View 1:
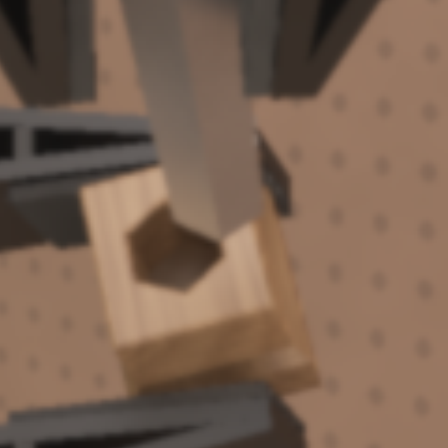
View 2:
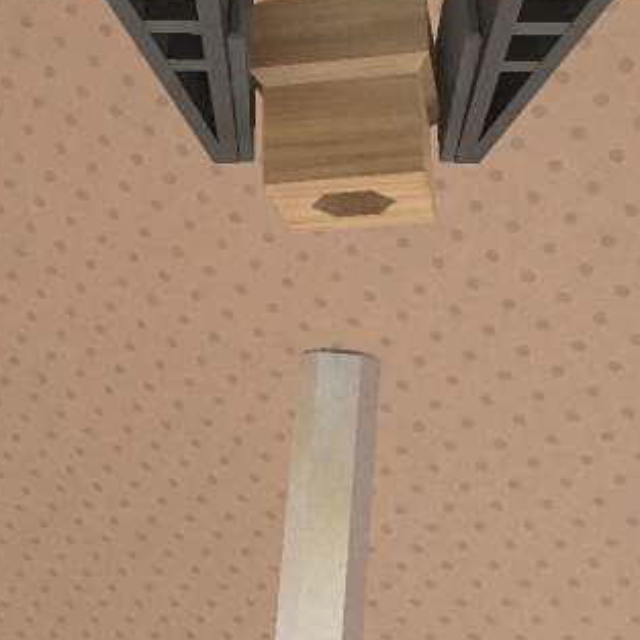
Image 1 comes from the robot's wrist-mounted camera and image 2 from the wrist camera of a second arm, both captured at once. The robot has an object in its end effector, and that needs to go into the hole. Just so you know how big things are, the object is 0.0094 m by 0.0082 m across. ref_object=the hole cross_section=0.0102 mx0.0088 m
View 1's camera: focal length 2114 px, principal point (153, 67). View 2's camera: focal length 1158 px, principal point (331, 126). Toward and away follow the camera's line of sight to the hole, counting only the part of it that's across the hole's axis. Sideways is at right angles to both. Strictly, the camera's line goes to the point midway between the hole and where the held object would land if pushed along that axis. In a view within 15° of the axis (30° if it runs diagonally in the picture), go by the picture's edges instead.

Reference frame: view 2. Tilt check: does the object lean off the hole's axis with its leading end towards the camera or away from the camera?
Towards
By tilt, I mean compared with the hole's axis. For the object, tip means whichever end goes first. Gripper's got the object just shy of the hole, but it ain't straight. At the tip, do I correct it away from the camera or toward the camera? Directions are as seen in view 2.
Away
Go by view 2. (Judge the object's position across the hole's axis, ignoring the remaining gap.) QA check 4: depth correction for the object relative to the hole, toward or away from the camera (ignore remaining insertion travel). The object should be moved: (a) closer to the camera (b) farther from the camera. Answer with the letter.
a
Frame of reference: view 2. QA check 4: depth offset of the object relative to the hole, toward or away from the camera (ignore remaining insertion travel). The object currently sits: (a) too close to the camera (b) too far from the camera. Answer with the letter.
b
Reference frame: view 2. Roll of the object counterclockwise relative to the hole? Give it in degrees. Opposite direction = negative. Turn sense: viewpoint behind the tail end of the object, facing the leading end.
-9
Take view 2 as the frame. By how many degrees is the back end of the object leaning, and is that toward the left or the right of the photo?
6°, toward the left.
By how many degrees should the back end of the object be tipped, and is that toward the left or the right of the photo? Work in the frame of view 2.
6°, toward the right.
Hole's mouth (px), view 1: (174, 244)
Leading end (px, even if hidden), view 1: (217, 194)
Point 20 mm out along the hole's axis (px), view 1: (133, 164)
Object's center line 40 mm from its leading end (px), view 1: (189, 32)
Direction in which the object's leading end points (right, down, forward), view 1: [0.08, 0.35, 0.93]
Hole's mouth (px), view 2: (353, 206)
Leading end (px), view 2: (340, 352)
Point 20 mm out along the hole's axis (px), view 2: (360, 379)
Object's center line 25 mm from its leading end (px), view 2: (323, 583)
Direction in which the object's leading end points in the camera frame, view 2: [0.08, -0.95, 0.30]
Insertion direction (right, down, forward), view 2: [-0.03, -0.92, 0.40]
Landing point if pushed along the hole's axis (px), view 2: (336, 225)
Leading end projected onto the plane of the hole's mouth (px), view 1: (244, 255)
